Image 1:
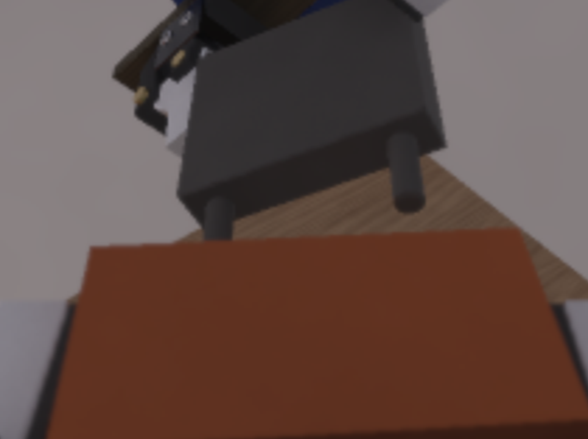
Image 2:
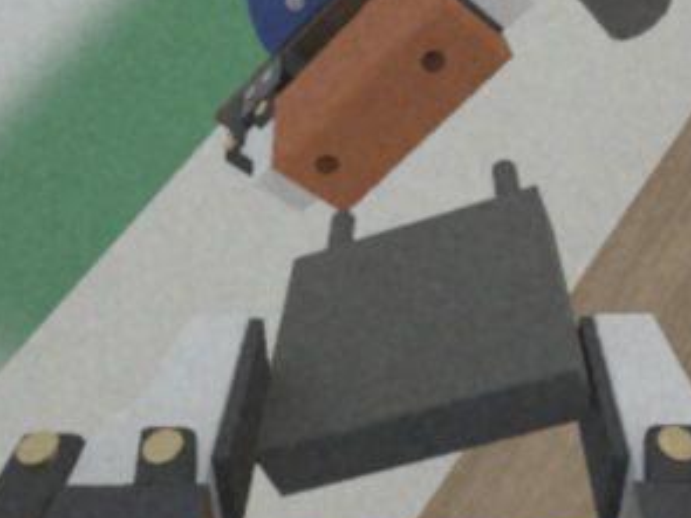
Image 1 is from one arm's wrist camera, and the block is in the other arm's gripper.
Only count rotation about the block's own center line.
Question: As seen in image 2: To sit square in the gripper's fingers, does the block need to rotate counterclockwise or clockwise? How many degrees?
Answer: Clockwise, 21°
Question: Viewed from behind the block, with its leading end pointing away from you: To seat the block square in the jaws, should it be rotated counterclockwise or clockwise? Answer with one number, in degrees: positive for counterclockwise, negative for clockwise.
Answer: -21
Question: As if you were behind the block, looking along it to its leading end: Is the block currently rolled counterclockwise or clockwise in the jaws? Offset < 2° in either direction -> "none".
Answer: Counterclockwise
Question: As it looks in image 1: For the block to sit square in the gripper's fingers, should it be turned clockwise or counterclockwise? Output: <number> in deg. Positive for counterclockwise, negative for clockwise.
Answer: 21
